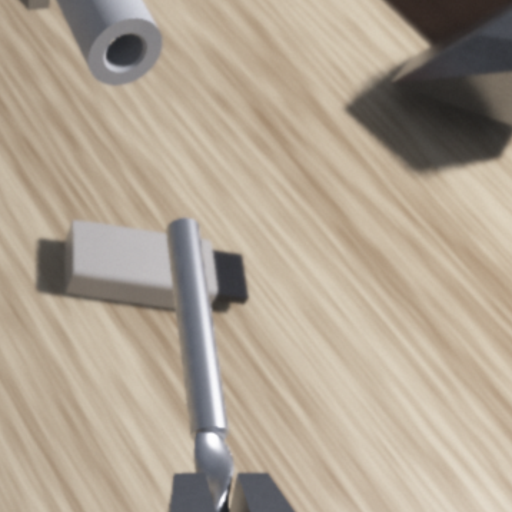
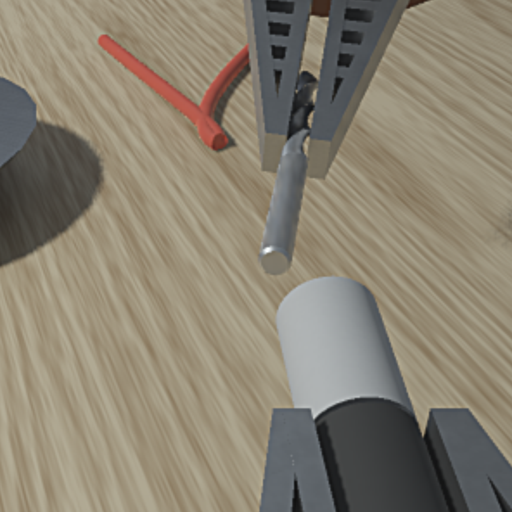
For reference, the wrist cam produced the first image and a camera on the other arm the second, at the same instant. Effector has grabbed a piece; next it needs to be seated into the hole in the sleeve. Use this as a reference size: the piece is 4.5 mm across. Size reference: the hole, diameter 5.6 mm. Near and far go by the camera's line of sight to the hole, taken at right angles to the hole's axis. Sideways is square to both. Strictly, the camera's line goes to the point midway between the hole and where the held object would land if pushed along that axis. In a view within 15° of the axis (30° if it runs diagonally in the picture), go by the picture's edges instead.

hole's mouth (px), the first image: [125, 53]
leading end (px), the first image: [182, 226]
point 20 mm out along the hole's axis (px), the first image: [174, 146]
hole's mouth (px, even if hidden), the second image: [326, 316]
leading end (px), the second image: [274, 262]
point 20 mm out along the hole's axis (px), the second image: [298, 215]
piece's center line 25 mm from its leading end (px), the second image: [290, 182]
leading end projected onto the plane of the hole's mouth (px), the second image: [303, 387]
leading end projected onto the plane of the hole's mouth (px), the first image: [124, 111]
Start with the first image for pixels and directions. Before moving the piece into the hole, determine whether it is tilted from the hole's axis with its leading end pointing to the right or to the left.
right
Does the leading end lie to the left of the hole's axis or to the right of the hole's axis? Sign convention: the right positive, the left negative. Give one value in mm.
-3.8
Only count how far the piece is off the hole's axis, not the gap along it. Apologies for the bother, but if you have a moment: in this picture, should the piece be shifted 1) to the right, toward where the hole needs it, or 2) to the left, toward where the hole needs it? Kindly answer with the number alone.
1
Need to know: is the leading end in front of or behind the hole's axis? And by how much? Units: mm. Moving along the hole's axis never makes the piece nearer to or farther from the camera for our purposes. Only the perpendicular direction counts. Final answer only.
9.9 mm behind
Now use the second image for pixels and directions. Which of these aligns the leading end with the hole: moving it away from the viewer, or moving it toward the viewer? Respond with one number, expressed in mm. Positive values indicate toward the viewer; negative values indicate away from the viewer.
9.6
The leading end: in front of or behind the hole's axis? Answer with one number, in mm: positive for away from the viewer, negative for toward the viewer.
9.6
